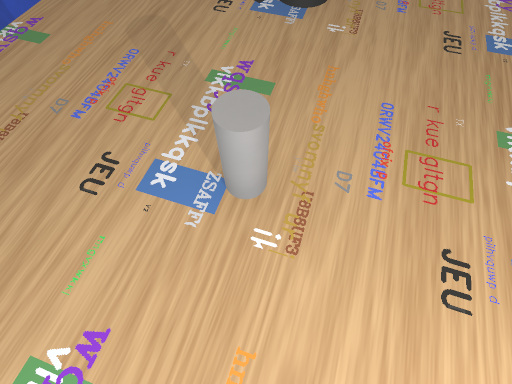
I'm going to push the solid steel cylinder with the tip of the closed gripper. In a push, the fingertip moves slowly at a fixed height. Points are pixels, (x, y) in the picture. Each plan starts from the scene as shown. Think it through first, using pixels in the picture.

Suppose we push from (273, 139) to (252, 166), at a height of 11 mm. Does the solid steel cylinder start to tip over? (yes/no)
Center of mass: (243, 151)
The push is 11 mm up, and the edge of the base is 21 mm past the center of mass.
Tipping takes table friction over about 1.9, and most tables have less.
Answer: no

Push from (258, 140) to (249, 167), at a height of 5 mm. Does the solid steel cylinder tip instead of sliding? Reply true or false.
Center of mass: (243, 151)
The push is 5 mm up, and the edge of the base is 21 mm past the center of mass.
Tipping takes table friction over about 4.2, and most tables have less.
Answer: false
